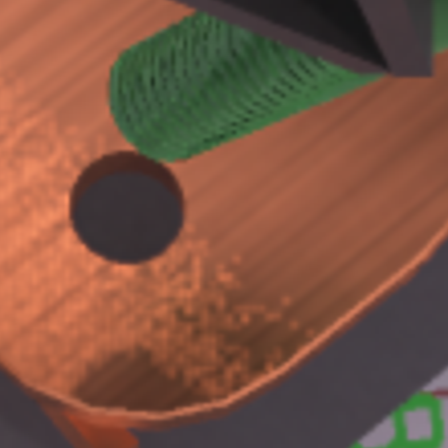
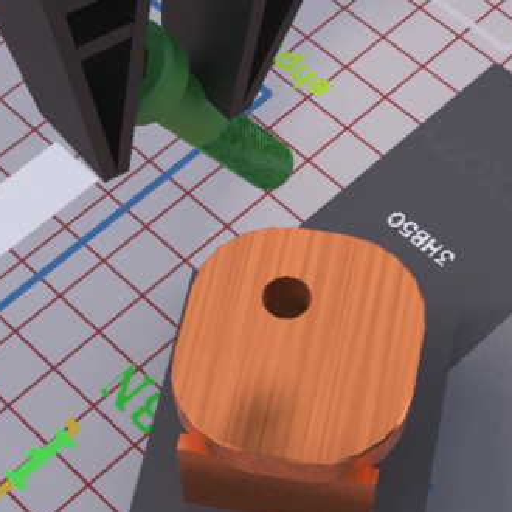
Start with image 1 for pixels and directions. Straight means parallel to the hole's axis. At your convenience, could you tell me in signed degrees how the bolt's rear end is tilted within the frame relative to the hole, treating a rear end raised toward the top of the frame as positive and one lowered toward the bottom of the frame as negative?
+2°

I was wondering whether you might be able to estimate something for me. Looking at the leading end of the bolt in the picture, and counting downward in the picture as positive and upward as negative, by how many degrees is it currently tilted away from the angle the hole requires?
+2°

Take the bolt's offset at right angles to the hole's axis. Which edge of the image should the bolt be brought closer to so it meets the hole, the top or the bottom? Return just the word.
top

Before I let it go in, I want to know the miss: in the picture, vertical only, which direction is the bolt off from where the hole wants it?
Down

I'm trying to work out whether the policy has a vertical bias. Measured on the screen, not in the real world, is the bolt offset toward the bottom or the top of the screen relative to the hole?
Bottom

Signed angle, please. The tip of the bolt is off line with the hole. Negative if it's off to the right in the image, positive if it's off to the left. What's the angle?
30°

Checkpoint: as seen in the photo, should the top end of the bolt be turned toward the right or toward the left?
left

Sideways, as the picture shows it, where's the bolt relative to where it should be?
Too far right
